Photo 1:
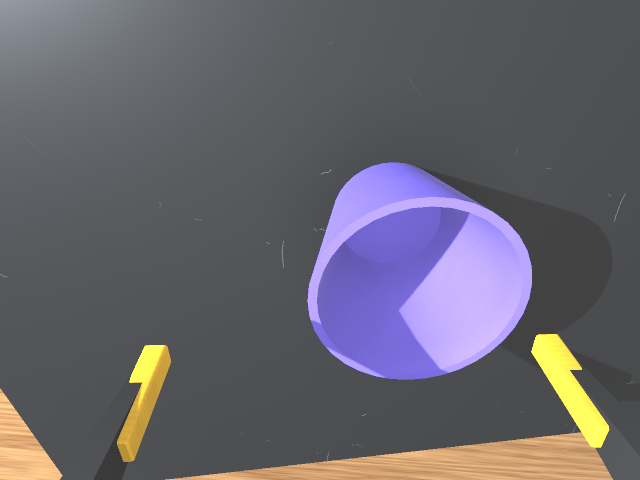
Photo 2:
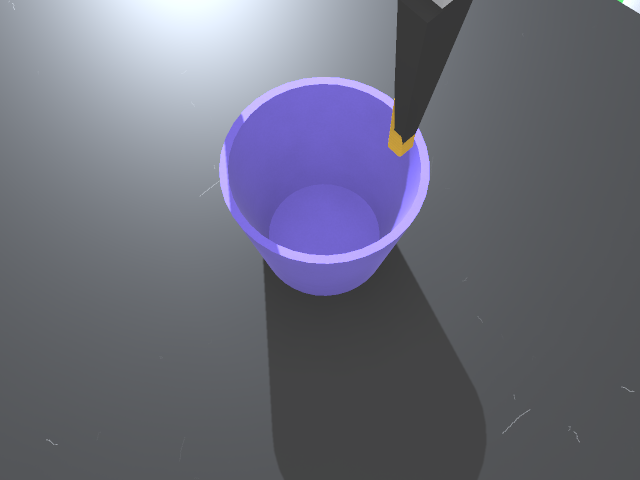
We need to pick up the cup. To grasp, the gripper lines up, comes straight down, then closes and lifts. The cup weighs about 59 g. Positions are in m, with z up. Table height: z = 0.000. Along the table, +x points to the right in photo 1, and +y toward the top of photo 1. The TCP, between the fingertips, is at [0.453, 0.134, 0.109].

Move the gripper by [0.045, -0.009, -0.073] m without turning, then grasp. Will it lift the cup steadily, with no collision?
No

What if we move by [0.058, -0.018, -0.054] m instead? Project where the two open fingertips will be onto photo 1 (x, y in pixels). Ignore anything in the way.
[353, 290] and [603, 284]

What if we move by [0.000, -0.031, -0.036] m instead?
[208, 346] and [473, 339]
